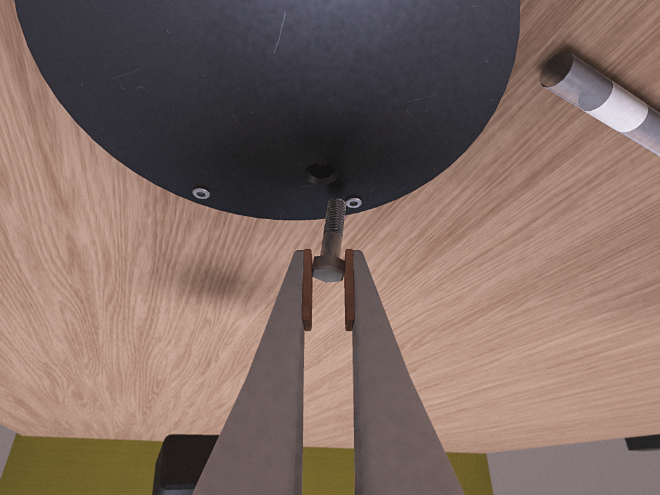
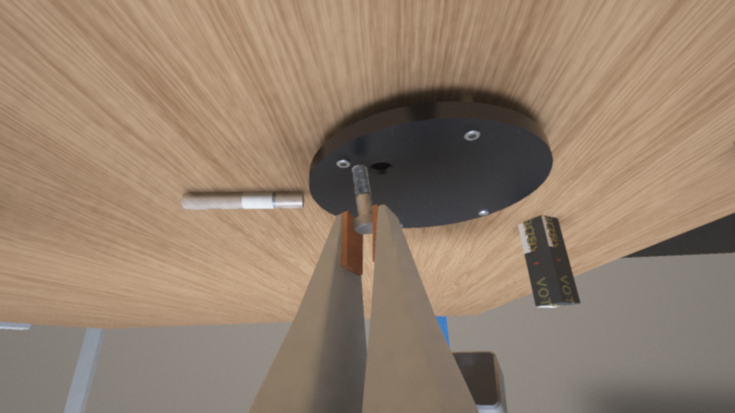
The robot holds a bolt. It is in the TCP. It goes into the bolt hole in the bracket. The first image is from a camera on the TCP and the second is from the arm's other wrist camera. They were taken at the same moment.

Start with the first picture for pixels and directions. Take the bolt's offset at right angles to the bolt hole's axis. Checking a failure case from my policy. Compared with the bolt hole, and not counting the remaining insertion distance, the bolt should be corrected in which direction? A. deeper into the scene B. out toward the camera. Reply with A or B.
B
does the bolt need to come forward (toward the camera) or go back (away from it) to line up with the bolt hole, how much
forward, 10.0 mm
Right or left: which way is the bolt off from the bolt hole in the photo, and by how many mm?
Right, 4.9 mm
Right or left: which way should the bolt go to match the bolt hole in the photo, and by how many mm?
Left, 4.9 mm
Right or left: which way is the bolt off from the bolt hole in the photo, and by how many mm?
Right, 4.9 mm
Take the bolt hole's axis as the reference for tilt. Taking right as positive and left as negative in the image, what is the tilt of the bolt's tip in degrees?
7°
